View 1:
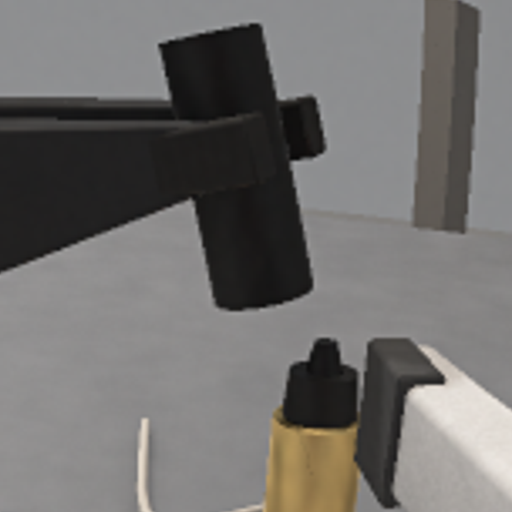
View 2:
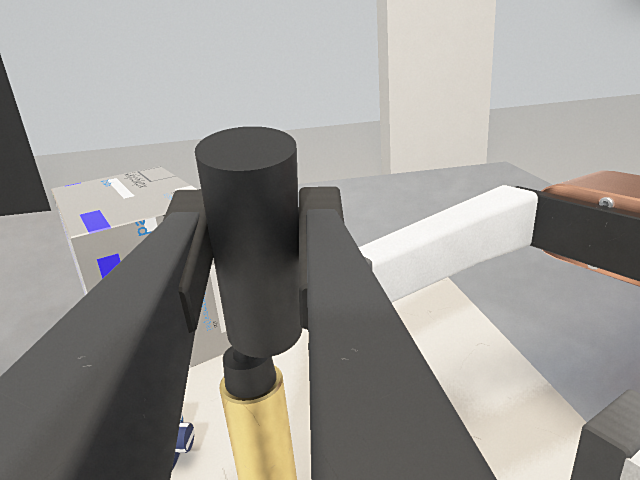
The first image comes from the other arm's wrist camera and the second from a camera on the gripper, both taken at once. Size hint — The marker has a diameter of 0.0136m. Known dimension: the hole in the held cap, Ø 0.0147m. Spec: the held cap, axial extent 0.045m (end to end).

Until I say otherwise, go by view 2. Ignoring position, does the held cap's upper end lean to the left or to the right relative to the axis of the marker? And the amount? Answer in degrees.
right, 1 degree
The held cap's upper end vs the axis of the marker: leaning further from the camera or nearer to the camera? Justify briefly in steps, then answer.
If it were straight, the held cap would be seen about 57° from end-on
It's seen about 43° from end-on
Its upper end leans 57 - 43 = 14° nearer to the camera, so its lower end points further from the camera
Answer: nearer
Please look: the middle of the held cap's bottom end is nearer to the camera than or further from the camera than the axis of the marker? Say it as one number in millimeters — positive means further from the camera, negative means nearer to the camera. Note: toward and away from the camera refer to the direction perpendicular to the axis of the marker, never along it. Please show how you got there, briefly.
View 2: lower end at [265, 328], marker at [243, 337]
View 1: lower end at [264, 296], marker at [326, 341]
Let g be the gap along the axis, d the offset away from view 2's camera, and s the offset to the right in view 2
s ≈ 5.3 mm
In view 2 it looks 0.9 mm out along the axis: 0.83 g + 0.55 d - 0.01 s = 0.9
In view 1 it looks -11.0 mm across the axis (right is positive): 1.0 d - 0.1 s = -11.0
Solving: g = 8.1 mm, d = -10.5 mm
Answer: -10.5
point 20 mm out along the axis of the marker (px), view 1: [335, 227]
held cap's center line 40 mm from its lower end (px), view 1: [215, 60]
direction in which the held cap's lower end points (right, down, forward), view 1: [0.23, 0.95, 0.20]
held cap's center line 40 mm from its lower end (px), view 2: [248, 170]
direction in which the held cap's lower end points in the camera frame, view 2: [0.01, 0.80, 0.60]
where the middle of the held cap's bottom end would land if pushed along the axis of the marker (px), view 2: [269, 357]
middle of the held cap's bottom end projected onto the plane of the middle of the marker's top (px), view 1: [261, 342]
